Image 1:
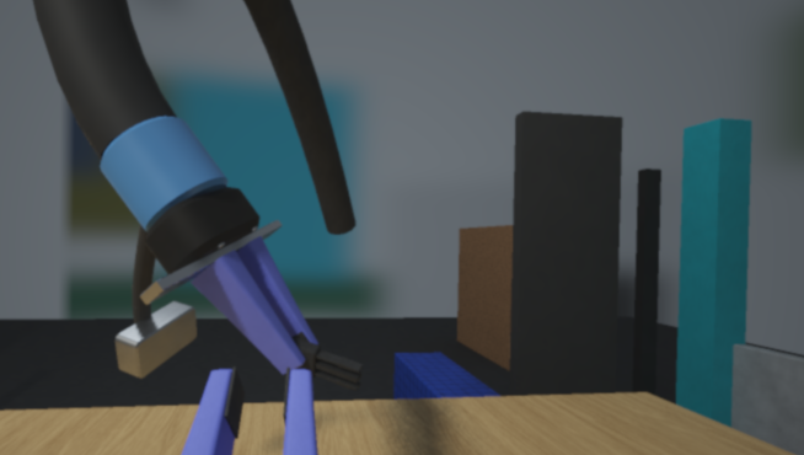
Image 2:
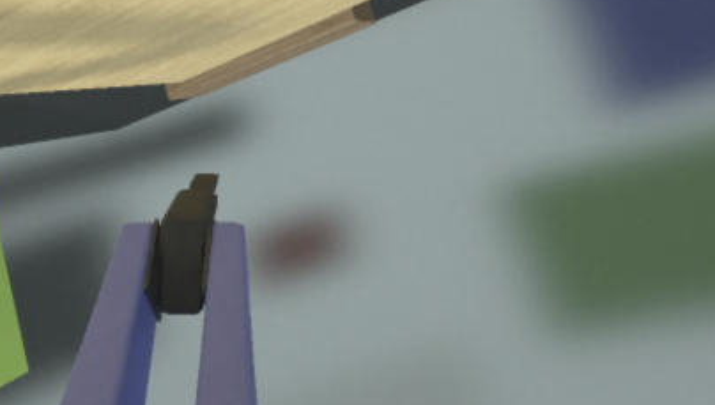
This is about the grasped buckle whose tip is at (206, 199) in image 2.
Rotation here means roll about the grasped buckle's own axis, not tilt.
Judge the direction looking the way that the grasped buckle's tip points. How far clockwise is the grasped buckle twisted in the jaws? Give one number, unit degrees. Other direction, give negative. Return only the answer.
3

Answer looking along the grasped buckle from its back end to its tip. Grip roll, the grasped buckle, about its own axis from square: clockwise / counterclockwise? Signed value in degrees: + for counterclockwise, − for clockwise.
-3

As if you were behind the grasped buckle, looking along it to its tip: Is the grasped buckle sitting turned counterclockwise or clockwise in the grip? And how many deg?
Clockwise, 3 degrees
